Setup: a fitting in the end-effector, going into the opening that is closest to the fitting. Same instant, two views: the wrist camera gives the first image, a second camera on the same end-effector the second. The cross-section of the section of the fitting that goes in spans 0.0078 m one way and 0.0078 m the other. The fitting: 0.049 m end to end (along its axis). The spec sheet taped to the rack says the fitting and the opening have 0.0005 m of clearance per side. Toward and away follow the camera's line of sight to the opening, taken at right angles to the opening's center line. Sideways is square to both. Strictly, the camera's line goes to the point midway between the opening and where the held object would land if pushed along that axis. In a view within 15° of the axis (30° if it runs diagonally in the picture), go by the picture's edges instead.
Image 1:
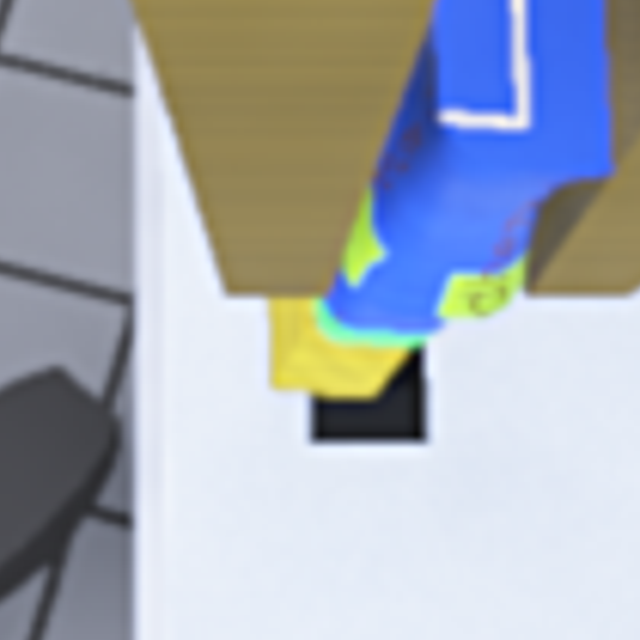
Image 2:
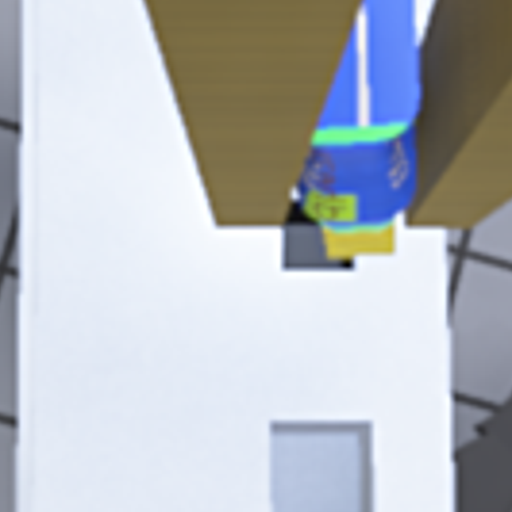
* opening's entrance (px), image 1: (367,387)
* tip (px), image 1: (317,346)
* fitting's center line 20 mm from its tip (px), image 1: (391,235)
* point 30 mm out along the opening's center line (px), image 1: (403,206)
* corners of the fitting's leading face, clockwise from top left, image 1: (265,293), (367,300), (370,399), (266,393)
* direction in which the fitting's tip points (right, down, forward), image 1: [-0.16, 0.23, 0.96]
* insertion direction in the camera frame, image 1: [0.03, 0.27, 0.96]
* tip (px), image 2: (361,226)
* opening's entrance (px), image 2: (318,234)
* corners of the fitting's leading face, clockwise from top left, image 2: (326,196), (393,192), (395,256), (328,259)
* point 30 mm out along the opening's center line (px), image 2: (359,148)
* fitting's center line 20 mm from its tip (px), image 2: (356,163)
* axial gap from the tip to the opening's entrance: 6.1 mm
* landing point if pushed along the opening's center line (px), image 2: (352,240)
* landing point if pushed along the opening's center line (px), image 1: (313,378)
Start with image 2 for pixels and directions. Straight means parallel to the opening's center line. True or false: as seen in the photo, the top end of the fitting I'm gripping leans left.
True
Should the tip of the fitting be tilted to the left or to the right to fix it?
The tip should be tilted to the left.
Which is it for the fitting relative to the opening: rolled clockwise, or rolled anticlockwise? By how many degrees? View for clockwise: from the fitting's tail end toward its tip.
0 deg
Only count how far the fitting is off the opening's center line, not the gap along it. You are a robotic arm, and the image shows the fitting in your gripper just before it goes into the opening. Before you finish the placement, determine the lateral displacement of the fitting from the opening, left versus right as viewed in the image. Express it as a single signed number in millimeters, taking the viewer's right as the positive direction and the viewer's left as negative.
+4.1 mm
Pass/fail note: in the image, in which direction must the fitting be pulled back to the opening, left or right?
Left
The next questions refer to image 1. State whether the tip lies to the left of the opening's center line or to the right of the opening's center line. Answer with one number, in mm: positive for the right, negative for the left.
-4.2
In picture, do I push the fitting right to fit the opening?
Yes
